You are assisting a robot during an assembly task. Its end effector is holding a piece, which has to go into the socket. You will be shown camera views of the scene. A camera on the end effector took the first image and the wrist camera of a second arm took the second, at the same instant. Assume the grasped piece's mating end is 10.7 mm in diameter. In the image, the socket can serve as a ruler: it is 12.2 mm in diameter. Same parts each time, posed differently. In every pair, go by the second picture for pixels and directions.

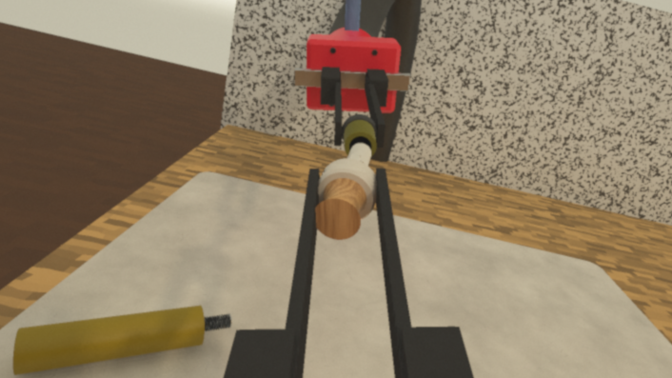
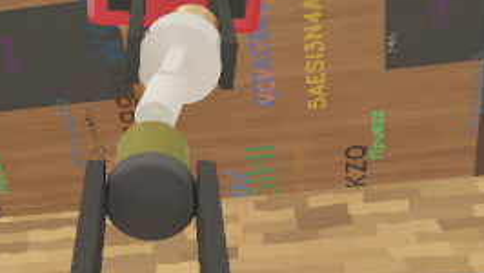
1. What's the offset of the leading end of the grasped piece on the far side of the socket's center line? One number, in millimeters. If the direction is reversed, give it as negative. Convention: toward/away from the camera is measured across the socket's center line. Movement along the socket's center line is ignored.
-2.4

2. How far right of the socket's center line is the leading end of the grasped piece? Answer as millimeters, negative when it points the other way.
0.2

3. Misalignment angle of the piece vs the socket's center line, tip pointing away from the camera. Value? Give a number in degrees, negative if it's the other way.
1

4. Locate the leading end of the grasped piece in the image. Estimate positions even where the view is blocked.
(154, 119)

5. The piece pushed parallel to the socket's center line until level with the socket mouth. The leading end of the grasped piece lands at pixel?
(153, 143)

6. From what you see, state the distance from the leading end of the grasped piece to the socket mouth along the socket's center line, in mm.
12.9 mm

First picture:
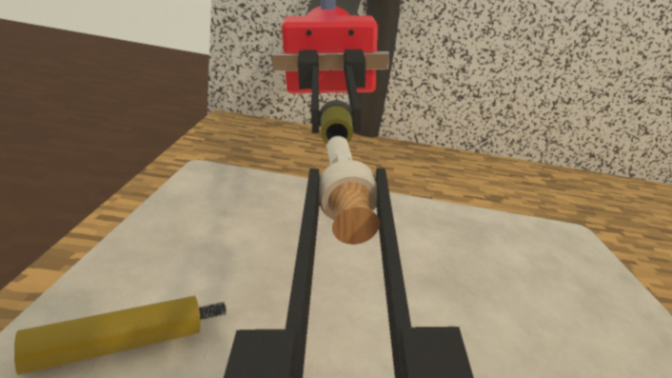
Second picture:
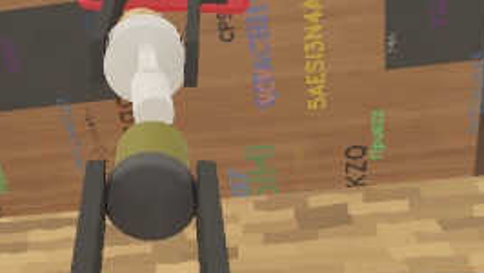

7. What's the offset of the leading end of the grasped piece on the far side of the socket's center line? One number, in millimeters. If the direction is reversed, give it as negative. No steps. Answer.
-1.5

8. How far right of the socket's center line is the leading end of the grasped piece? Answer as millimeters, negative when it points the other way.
0.0

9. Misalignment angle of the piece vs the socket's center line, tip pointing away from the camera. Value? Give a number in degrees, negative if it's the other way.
-2

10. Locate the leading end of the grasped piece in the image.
(154, 114)

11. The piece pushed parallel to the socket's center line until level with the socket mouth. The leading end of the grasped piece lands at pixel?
(153, 146)

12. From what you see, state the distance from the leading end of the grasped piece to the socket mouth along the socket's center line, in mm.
17.4 mm
